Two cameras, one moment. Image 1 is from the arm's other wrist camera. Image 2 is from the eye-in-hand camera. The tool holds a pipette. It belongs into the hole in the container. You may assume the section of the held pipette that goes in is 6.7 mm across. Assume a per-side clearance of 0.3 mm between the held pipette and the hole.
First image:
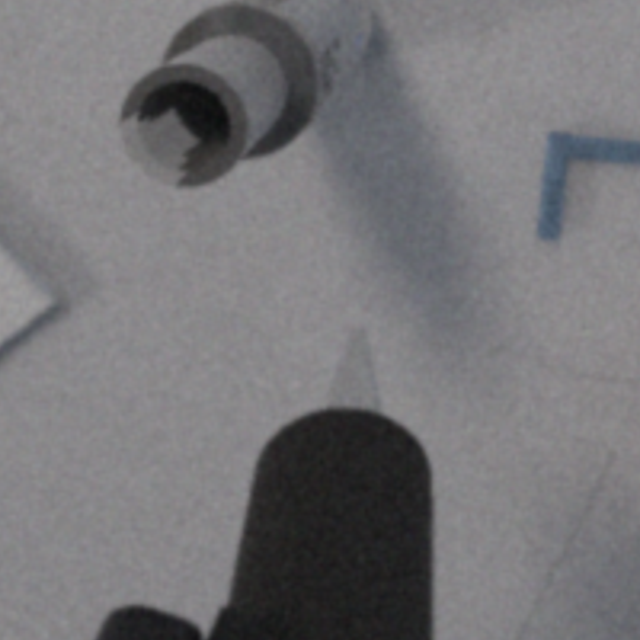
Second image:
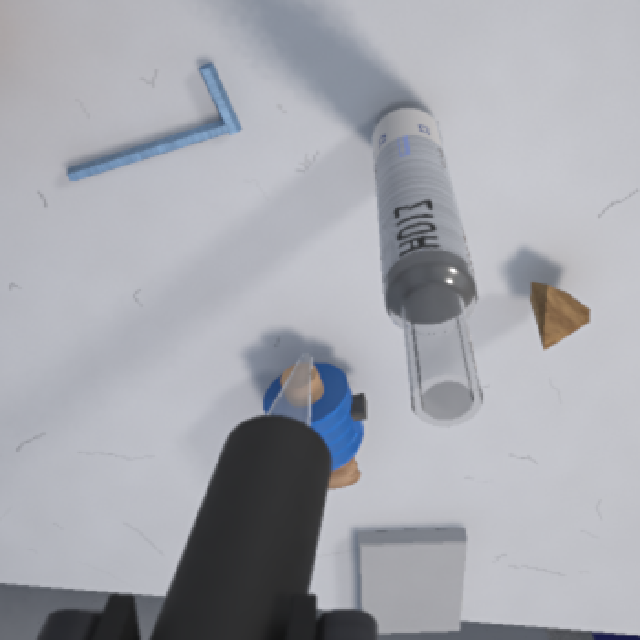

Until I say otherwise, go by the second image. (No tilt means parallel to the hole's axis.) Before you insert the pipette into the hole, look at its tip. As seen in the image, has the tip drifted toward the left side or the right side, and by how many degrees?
The right side, 6 degrees

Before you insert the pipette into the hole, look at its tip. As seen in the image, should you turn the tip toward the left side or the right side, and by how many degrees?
The left side, 6 degrees
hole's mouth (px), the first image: [184, 126]
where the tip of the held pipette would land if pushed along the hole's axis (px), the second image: [306, 348]
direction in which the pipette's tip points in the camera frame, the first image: [-0.11, -0.35, 0.93]
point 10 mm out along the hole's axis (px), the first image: [153, 150]

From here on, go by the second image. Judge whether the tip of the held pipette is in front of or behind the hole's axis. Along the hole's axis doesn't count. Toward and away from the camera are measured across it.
in front
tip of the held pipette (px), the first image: [357, 332]
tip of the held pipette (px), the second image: [306, 357]
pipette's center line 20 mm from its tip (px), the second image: [278, 455]
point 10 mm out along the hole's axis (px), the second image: [455, 455]
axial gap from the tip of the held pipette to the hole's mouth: 1.8 mm

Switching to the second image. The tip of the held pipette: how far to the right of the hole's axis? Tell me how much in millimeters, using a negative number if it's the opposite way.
-18.6
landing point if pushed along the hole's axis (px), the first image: [359, 324]

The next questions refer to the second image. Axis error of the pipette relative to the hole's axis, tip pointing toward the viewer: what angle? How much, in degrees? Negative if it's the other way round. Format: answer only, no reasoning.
-9

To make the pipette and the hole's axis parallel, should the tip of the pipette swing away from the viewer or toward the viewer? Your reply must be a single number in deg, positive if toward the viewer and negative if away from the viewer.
9
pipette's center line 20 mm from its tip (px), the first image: [344, 477]
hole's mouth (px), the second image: [447, 401]

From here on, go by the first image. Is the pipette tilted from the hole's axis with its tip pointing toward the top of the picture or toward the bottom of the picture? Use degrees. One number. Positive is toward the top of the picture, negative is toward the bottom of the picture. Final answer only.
10

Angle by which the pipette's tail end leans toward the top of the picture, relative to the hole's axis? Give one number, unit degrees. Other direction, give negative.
-10
